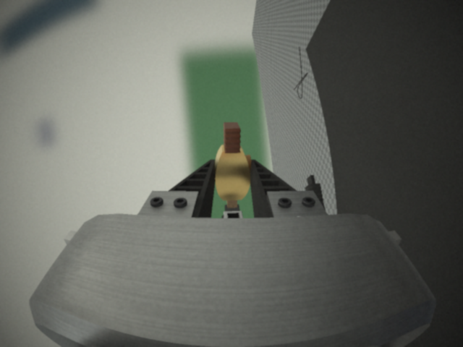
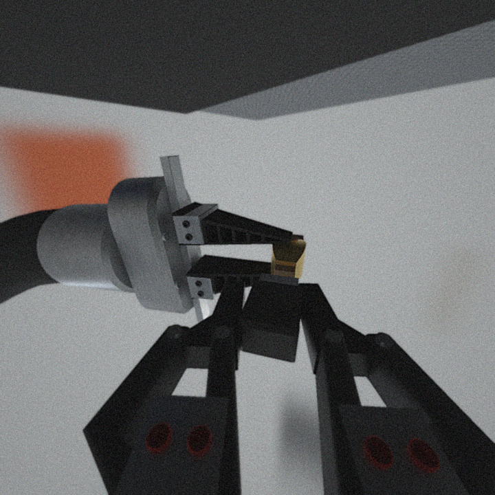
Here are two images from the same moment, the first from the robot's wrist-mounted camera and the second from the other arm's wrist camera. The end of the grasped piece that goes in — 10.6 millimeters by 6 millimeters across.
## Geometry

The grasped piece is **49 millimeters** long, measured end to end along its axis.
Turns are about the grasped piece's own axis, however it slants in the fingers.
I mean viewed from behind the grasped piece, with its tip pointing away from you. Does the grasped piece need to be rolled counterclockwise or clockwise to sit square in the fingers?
Clockwise
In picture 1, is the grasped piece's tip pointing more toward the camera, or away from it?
Away
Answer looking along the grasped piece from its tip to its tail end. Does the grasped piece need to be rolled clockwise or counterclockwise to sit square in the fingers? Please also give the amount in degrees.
4.8° counterclockwise
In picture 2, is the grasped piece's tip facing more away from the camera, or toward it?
Toward
